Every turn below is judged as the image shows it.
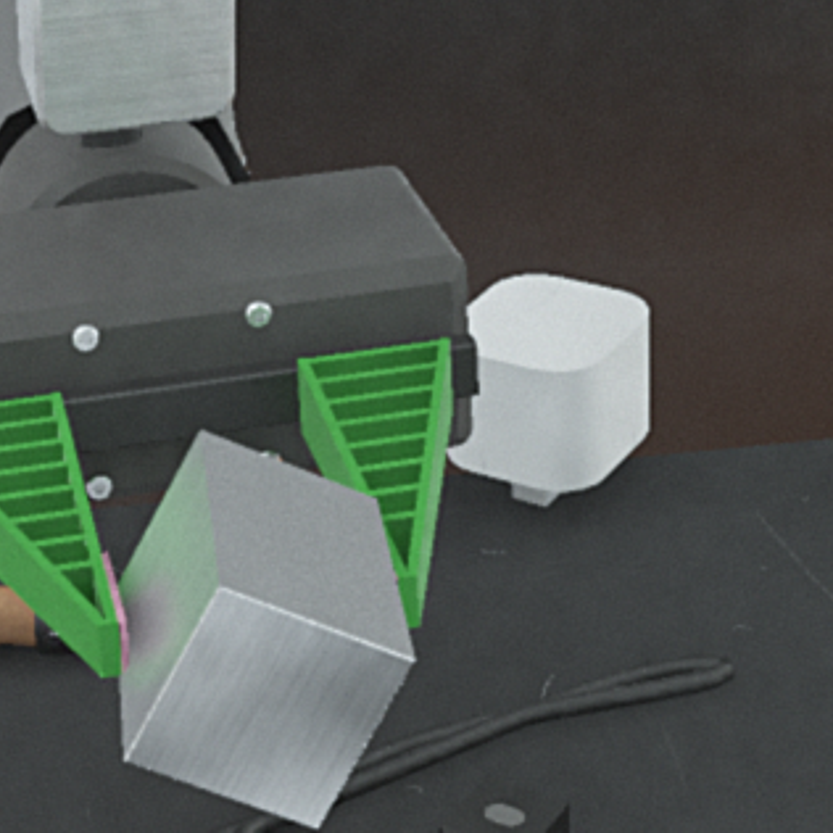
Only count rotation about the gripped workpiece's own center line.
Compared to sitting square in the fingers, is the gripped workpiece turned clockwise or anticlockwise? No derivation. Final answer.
clockwise
